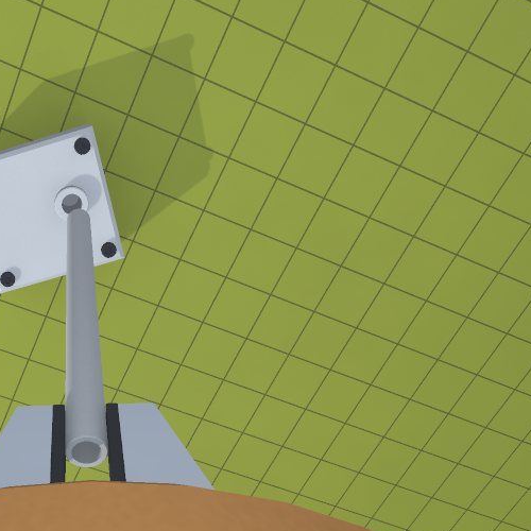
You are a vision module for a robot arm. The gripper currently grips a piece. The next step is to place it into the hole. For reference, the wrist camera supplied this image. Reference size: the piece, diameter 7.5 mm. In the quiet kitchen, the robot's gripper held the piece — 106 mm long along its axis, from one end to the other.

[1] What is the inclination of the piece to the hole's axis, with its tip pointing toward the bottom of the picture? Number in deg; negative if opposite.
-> -11

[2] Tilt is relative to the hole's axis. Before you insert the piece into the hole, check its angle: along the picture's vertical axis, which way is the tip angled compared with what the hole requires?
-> Up

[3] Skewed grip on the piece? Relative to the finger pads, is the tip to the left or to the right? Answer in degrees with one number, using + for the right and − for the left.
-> 0

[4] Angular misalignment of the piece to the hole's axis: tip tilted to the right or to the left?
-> Right

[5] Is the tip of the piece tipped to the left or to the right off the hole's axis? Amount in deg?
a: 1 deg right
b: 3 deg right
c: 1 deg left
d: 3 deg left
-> b

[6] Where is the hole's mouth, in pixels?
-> x=71, y=204

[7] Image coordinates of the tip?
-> x=78, y=220

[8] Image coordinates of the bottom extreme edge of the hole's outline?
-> x=71, y=214

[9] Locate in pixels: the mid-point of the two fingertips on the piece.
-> x=85, y=414

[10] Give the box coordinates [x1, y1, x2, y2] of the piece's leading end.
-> [66, 208, 90, 230]

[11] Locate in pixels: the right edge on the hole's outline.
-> x=82, y=204

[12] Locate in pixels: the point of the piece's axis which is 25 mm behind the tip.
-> x=79, y=252

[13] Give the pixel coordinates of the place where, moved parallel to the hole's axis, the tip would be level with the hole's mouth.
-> x=72, y=202

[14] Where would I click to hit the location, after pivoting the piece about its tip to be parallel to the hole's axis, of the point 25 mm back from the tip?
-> x=84, y=236

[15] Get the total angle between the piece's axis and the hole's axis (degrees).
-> 11
